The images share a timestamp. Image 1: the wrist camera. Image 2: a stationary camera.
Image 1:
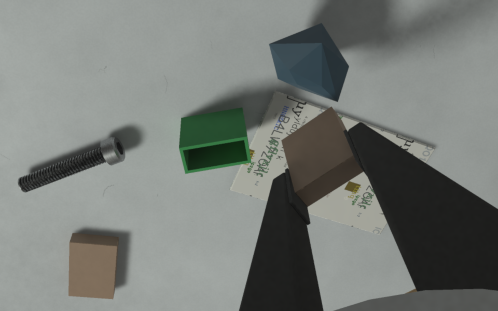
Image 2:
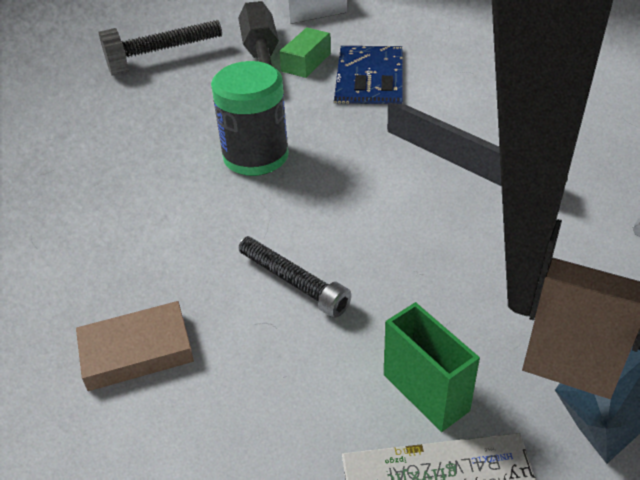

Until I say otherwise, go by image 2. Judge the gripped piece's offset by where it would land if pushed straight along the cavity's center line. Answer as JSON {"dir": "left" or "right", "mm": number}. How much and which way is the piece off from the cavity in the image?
{"dir": "right", "mm": 39.9}
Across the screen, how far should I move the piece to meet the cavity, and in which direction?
39.9 mm to the left
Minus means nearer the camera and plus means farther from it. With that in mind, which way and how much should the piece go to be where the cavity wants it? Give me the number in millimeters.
+12.7 mm
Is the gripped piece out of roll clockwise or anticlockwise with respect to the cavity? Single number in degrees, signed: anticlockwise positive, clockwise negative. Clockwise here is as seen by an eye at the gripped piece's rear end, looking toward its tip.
28
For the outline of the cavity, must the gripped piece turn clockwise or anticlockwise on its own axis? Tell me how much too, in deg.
Clockwise, 28°
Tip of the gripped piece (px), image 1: [311, 130]
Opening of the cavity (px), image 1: [215, 155]
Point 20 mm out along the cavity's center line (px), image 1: [216, 180]
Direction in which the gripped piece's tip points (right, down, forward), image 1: [-0.07, -0.50, 0.86]
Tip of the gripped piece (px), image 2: [568, 374]
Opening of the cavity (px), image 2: [431, 338]
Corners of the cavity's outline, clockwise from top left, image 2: [391, 321], [415, 306], [473, 356], [449, 374]
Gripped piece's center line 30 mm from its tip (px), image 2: [591, 301]
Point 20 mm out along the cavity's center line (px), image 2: [436, 295]
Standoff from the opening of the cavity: 13.8 mm
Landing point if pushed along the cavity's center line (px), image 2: [558, 403]
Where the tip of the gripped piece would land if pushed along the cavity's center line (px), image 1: [305, 114]
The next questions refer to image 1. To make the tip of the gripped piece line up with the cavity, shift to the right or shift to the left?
Left
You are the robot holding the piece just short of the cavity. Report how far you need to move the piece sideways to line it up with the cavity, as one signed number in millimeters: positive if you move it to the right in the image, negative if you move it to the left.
-40.4 mm
